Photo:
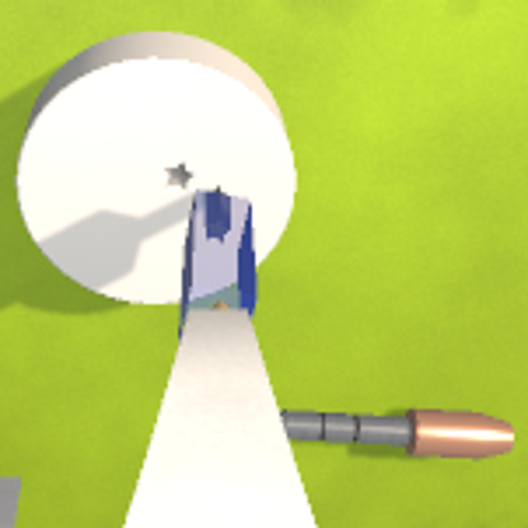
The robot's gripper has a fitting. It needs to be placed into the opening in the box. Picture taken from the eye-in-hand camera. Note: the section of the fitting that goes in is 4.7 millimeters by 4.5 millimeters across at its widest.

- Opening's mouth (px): [178, 176]
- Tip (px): [216, 194]
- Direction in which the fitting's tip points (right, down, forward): [0.01, -0.46, 0.89]
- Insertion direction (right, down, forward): [-0.04, -0.54, 0.84]
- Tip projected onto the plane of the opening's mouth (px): [216, 189]
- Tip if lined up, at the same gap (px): [178, 181]
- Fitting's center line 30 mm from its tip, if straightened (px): [226, 288]

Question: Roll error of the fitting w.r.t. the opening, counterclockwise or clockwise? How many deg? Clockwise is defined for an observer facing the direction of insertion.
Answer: Can't tell exactly from this view: somewhere between 19 deg clockwise and 17 deg counterclockwise. I'd look again from closer, or from another side.

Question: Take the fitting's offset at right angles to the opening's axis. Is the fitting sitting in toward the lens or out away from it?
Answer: out

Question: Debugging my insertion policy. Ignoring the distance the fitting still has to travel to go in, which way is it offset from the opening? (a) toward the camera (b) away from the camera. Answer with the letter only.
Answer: b

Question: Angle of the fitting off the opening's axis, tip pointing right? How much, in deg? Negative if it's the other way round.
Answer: 3

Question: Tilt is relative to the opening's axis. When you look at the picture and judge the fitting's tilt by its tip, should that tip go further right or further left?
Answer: The tip should go further left.

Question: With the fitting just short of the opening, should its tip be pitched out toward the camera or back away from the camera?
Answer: Out toward the camera

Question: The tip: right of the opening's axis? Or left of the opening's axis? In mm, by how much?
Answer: Right, 6.6 mm

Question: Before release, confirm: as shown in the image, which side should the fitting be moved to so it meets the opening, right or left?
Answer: Left
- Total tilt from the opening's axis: 6 deg
